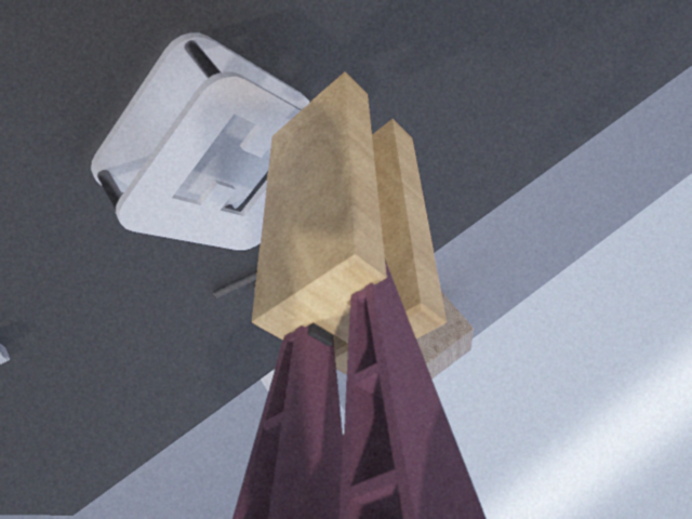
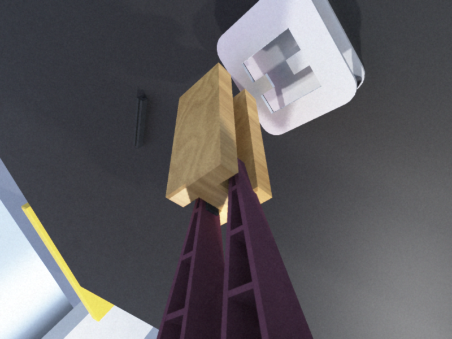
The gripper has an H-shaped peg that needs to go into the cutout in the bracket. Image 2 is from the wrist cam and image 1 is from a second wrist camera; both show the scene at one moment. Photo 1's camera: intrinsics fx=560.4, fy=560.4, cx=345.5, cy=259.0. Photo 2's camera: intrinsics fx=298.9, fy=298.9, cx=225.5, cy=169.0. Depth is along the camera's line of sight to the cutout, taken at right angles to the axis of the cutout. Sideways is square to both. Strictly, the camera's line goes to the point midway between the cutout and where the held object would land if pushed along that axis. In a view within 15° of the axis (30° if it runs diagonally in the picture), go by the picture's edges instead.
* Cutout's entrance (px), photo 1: (239, 170)
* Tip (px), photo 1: (342, 135)
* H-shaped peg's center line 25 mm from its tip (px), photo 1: (344, 177)
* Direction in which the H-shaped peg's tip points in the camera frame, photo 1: [-0.03, -0.73, 0.69]
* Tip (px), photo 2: (217, 97)
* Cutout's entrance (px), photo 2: (279, 74)
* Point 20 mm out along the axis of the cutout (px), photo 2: (266, 83)
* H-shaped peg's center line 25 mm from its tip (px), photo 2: (218, 120)
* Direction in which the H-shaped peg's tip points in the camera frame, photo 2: [-0.03, -0.73, 0.69]
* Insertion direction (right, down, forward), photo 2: [0.51, -0.50, 0.70]
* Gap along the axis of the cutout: 19 mm
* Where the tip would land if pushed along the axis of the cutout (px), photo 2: (231, 88)
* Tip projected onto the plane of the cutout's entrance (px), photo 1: (314, 104)
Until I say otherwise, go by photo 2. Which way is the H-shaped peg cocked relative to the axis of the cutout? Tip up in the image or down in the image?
Up
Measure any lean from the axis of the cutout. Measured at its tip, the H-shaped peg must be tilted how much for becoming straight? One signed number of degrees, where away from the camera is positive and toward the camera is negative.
-19°
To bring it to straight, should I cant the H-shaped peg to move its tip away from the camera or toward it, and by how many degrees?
Tip toward the camera, 19°
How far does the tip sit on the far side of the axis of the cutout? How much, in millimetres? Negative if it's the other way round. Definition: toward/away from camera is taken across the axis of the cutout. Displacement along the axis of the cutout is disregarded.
37
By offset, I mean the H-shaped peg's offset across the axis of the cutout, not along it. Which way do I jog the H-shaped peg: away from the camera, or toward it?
toward
